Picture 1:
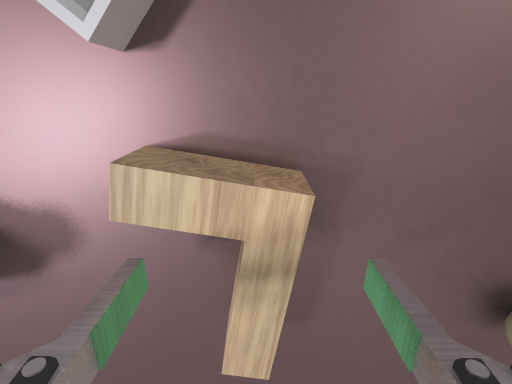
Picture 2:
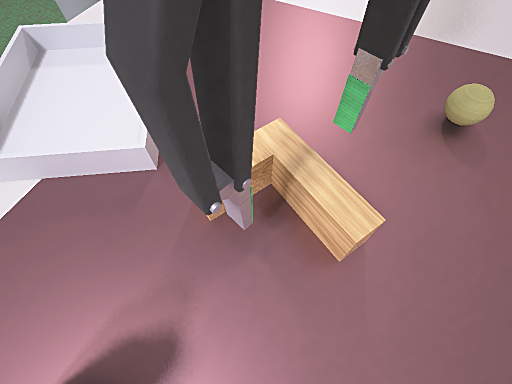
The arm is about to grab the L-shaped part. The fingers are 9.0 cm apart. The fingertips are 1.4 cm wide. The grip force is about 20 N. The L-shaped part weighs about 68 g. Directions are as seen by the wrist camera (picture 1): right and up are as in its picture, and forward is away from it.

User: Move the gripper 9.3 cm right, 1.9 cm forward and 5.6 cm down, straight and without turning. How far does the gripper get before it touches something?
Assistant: About 4.0 cm

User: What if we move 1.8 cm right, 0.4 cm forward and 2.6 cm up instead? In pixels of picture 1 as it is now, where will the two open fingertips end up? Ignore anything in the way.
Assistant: (191, 208) and (403, 209)

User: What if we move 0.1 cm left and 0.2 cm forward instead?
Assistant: (146, 271) and (362, 272)

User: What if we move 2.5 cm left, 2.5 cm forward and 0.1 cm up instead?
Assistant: (115, 257) and (296, 258)

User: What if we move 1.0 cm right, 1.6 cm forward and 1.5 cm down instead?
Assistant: (181, 294) and (374, 295)
